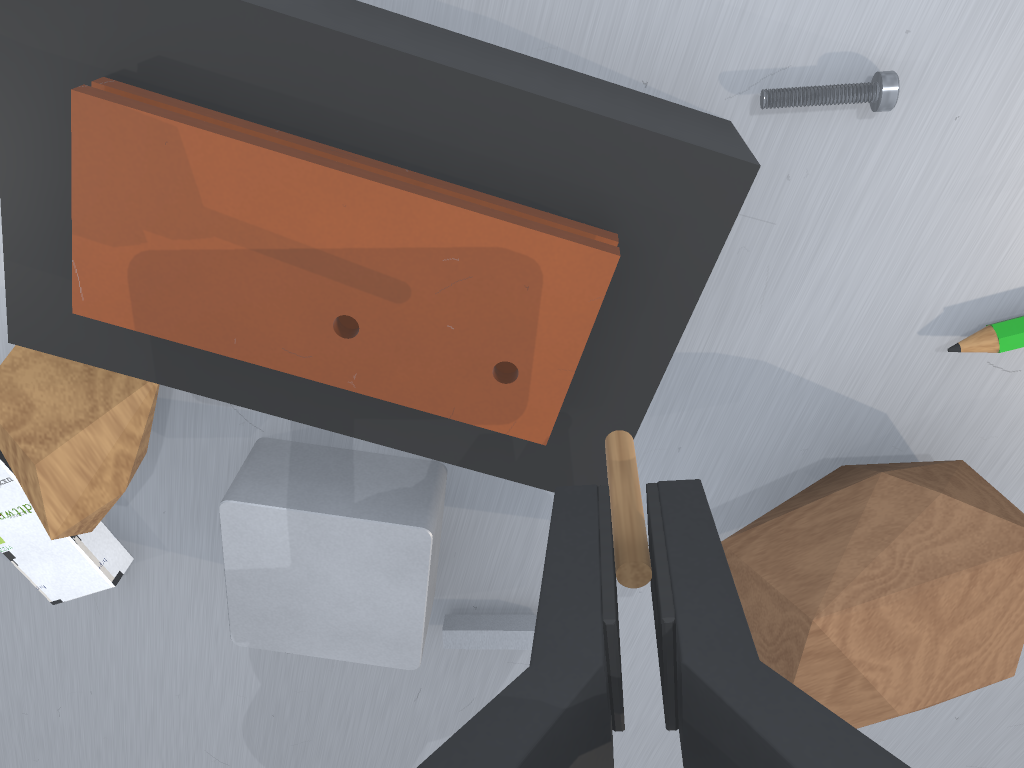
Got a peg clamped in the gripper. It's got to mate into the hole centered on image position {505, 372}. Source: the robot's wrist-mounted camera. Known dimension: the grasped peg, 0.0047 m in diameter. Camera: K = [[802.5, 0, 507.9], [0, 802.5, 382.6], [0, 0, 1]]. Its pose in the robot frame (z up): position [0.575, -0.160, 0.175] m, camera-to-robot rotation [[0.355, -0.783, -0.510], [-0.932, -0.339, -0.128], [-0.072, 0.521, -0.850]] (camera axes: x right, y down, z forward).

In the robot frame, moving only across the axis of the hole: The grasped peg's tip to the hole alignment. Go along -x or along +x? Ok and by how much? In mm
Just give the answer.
9.3 mm -x
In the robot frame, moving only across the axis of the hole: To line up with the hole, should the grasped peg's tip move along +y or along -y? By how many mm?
18.3 mm +y
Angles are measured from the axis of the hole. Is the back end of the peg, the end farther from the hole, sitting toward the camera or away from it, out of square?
Toward the camera
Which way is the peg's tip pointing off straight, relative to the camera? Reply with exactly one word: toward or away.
away
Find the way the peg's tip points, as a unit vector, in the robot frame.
[-0.04, 0.00, -1.00]
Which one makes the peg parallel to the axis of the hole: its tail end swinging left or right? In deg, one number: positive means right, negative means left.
-1
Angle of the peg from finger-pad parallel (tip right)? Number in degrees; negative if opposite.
-1
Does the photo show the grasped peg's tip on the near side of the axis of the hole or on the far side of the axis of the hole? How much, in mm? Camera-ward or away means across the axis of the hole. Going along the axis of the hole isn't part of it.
2.1 mm to the near side
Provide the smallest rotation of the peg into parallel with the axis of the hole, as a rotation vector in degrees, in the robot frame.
[0, -2, 0]
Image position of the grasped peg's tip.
[619, 442]
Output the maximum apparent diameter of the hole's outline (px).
26
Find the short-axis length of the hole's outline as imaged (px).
22
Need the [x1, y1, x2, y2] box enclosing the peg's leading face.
[604, 430, 633, 454]
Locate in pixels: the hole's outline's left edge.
[492, 372]
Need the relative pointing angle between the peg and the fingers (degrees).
2
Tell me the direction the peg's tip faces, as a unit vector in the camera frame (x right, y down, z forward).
[0.06, -0.49, 0.87]
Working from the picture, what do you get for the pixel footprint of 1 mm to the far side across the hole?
4.5
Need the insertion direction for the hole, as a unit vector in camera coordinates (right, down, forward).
[0.07, -0.52, 0.85]
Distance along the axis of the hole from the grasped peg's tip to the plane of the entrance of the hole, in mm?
24.4 mm
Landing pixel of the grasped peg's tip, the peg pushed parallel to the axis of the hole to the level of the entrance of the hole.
[613, 366]
